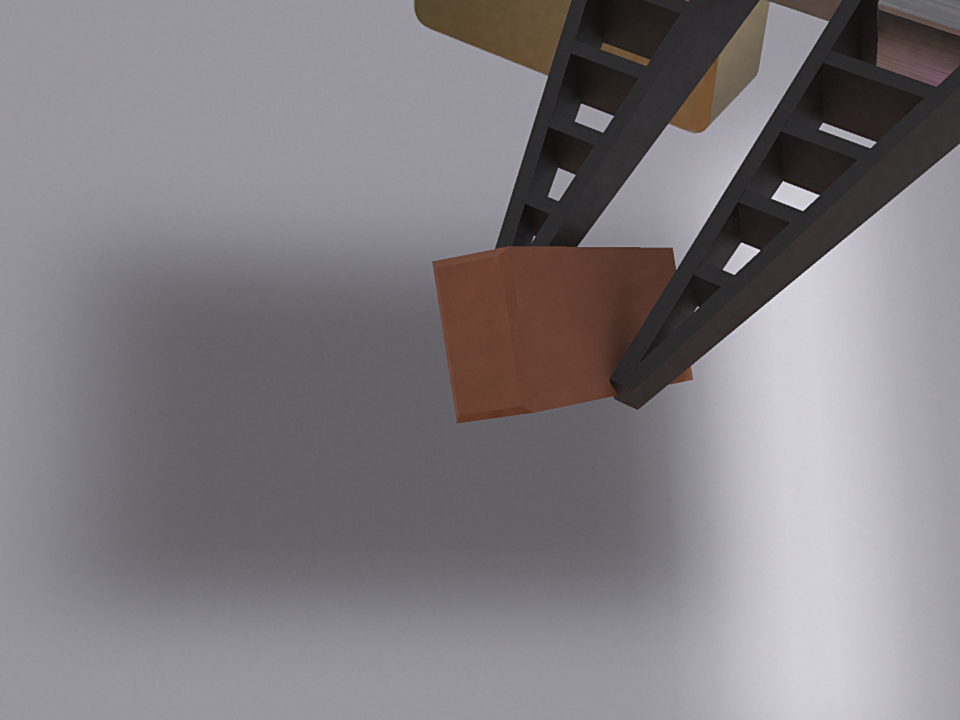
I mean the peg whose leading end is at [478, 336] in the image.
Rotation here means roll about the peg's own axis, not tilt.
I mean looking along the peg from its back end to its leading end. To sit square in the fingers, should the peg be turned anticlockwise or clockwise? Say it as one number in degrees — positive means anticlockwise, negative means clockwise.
31
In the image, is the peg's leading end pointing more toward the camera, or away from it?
toward
